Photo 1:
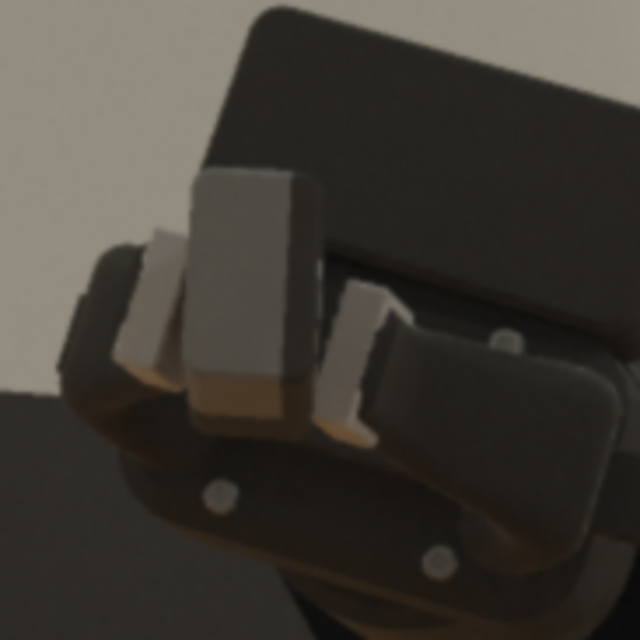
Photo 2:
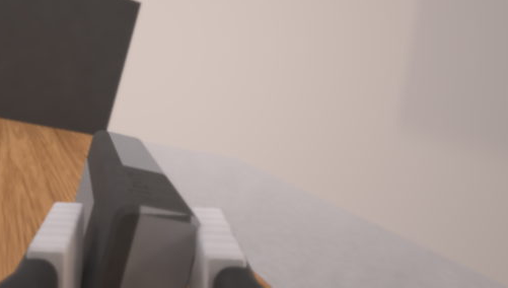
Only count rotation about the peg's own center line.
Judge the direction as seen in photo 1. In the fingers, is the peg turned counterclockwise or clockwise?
counterclockwise
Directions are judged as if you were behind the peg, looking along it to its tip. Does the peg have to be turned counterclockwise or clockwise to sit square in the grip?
counterclockwise
